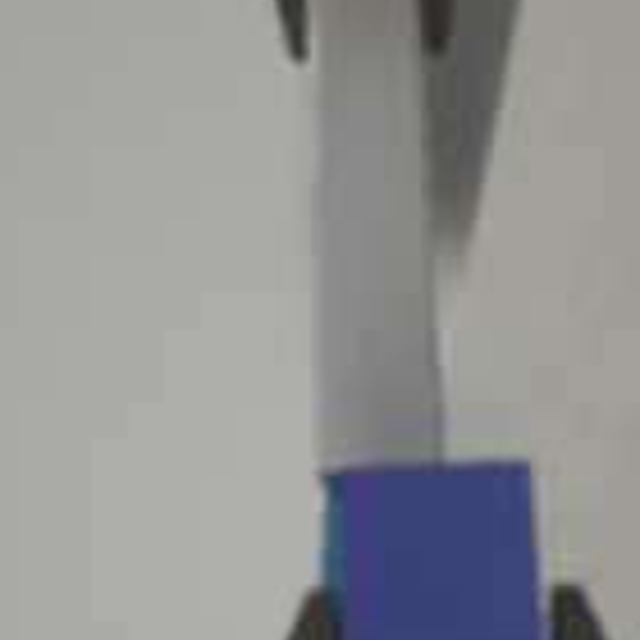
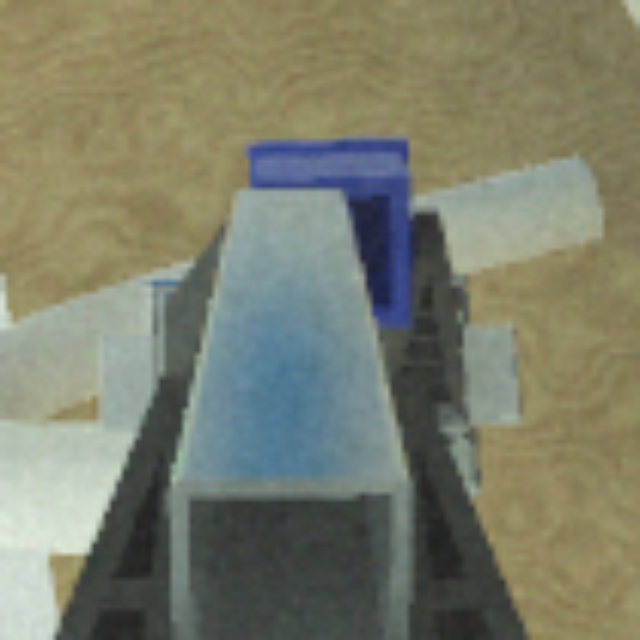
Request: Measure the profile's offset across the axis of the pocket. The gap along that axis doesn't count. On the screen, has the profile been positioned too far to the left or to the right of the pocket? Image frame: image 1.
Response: It has been positioned too far to the left.

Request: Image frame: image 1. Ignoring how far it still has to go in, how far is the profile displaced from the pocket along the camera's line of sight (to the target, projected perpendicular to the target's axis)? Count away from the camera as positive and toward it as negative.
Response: +2 mm

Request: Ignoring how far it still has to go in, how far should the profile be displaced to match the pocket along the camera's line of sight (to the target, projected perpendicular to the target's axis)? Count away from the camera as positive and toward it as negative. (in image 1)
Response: -2 mm

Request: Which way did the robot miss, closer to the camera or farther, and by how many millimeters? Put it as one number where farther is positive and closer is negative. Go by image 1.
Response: +2 mm
